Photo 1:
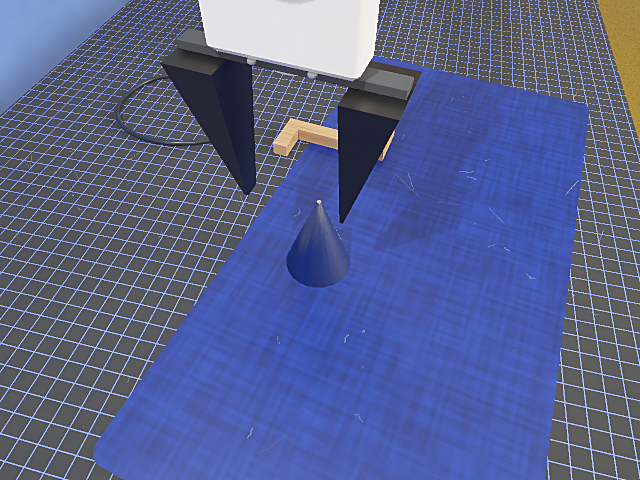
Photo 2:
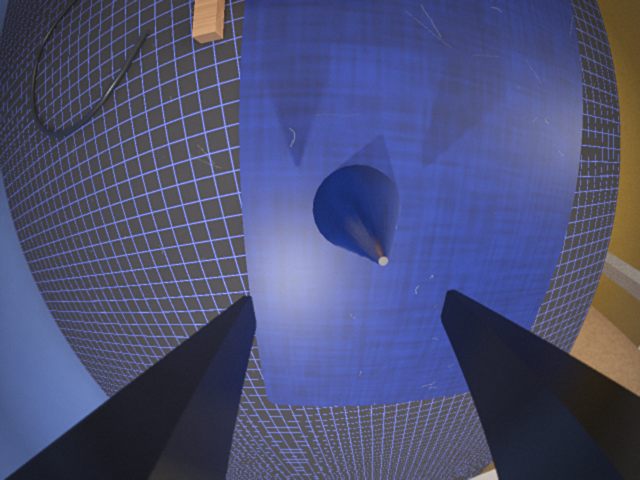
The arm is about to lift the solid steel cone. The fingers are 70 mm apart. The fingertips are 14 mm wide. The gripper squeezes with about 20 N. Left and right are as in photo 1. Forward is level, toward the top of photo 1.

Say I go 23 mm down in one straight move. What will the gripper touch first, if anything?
Nothing
